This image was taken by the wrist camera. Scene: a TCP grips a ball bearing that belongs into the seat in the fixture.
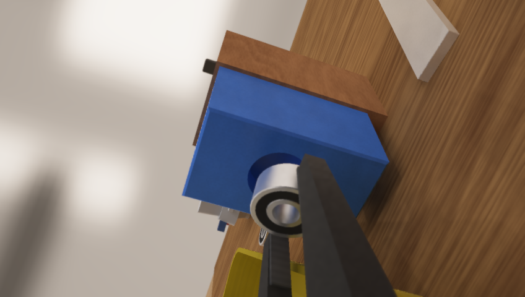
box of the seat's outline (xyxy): [247, 152, 310, 204]
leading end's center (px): (290, 190)
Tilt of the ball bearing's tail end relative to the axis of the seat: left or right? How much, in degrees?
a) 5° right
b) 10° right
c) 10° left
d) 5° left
c
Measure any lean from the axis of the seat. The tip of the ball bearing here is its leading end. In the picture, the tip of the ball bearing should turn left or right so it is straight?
left
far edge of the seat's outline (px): (280, 204)
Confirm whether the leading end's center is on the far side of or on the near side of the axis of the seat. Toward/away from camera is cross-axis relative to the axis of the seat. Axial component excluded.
near side
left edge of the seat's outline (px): (247, 181)
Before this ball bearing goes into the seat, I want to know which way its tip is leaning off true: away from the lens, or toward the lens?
Toward the lens
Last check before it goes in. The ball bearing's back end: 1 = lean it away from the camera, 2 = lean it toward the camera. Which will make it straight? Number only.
2
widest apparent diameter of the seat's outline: 63 px
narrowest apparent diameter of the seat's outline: 51 px
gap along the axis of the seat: 14 mm
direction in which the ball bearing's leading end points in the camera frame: [0.18, -0.61, 0.78]
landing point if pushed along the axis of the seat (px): (288, 166)
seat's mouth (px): (278, 179)
